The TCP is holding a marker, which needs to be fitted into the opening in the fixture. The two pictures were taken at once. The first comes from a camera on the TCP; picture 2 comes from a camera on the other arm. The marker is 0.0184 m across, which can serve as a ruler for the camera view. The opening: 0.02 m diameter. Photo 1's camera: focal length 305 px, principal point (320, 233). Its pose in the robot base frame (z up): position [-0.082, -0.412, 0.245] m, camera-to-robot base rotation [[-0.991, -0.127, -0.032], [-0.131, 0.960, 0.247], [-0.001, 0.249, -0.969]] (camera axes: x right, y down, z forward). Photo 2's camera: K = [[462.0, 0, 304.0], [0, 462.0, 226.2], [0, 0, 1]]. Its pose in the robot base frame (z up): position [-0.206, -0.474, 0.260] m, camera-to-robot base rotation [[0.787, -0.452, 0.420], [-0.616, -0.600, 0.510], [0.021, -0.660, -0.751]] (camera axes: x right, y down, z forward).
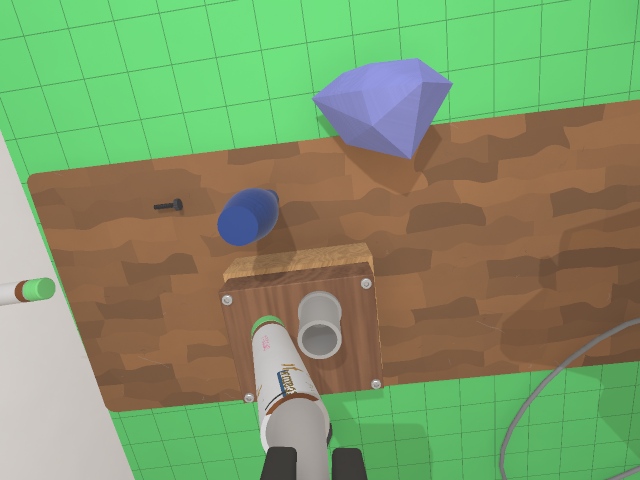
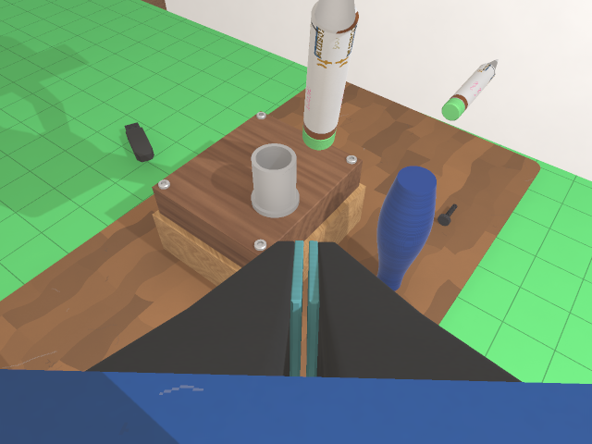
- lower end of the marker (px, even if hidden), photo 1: (268, 332)
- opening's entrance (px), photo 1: (319, 340)
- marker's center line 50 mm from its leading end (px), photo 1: (278, 368)
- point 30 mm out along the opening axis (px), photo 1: (319, 377)
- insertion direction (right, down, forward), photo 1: [0.00, -0.25, 0.97]
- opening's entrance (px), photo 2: (273, 157)
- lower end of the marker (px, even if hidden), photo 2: (318, 136)
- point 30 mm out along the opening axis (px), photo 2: (272, 111)
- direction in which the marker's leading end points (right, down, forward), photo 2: [-0.04, 0.34, 0.94]
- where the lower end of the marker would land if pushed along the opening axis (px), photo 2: (318, 141)
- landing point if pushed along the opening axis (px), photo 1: (269, 328)
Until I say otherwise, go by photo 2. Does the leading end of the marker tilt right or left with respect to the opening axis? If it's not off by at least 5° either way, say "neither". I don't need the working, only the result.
neither
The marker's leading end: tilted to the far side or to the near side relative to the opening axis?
far side
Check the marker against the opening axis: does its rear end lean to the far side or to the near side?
near side
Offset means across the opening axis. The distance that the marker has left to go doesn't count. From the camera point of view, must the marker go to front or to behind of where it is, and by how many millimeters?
To front, 15.0 mm
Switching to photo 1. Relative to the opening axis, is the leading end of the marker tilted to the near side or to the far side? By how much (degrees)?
far side, 18°
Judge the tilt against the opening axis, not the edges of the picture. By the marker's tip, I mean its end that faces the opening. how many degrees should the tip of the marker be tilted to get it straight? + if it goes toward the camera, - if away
+18°
